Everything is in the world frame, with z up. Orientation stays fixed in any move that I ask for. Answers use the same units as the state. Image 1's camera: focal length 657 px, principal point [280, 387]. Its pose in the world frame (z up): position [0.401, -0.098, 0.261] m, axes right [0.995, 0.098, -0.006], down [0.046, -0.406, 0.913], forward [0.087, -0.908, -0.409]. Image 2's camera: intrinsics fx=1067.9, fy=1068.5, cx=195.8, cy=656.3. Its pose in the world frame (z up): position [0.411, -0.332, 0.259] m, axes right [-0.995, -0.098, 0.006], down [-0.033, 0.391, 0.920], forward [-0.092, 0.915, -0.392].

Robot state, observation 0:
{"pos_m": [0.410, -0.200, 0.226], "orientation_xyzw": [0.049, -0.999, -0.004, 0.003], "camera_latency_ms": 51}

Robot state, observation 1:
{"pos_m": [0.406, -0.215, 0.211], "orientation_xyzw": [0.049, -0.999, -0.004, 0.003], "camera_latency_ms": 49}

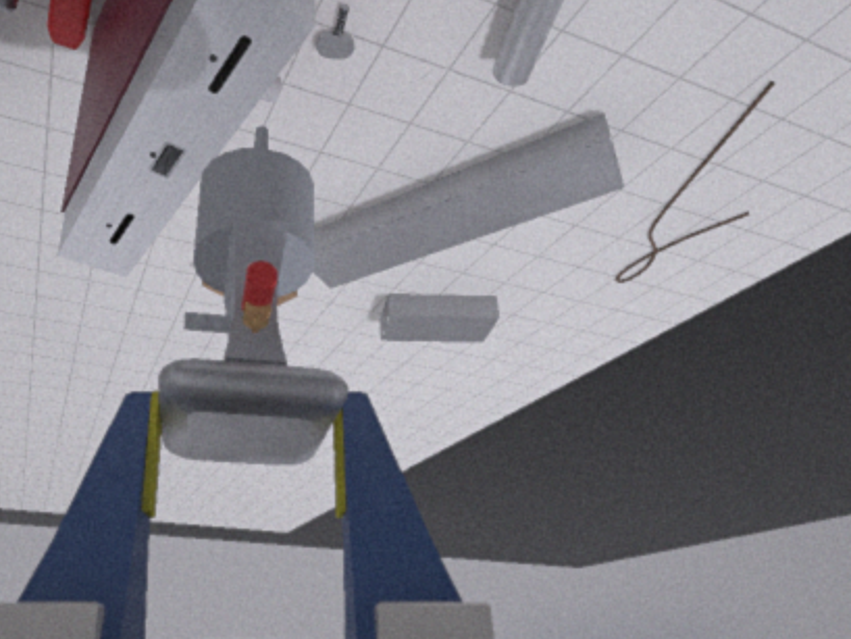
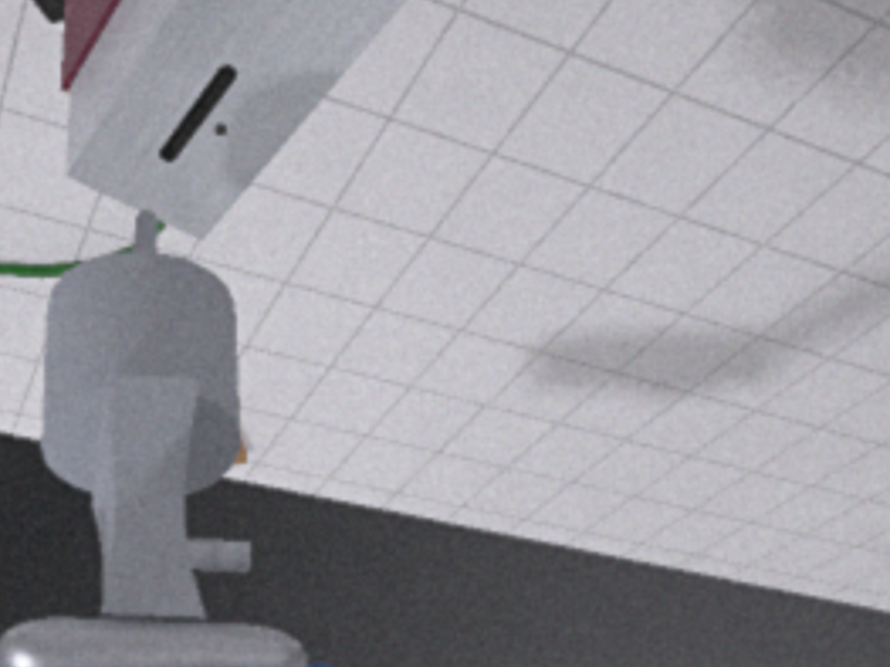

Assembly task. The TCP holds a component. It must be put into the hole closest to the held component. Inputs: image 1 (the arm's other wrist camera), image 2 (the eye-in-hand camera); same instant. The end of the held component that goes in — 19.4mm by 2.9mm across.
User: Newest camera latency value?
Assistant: 49 ms
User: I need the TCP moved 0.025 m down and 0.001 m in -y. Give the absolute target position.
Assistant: [0.406, -0.216, 0.186]
